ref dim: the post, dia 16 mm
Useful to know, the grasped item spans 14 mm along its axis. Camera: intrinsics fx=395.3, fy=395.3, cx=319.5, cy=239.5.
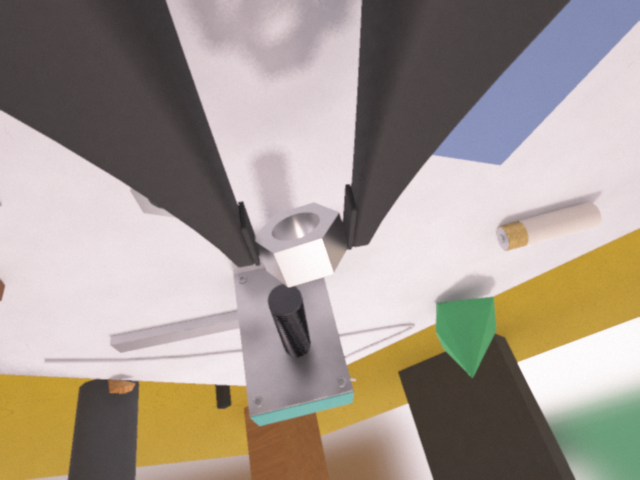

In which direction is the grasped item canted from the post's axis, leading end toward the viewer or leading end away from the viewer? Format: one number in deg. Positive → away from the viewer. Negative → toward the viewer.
-27
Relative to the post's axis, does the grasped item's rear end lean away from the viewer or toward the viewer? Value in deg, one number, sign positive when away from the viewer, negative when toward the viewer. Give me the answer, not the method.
+27
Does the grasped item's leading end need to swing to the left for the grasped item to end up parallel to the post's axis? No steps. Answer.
Yes
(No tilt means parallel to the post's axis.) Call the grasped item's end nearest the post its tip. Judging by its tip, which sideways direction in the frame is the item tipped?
Right
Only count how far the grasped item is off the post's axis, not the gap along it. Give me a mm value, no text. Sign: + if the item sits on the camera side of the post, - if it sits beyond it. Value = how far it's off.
8.2
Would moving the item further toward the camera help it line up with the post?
No
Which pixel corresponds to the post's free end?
[284, 298]
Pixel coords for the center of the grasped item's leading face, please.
[308, 258]
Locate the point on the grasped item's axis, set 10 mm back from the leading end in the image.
[299, 234]
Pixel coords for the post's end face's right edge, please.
[300, 295]
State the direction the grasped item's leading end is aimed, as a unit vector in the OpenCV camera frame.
[0.28, 0.81, 0.51]
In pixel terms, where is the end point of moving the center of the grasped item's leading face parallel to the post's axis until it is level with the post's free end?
[314, 309]
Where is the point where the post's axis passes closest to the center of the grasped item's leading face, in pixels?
[270, 246]
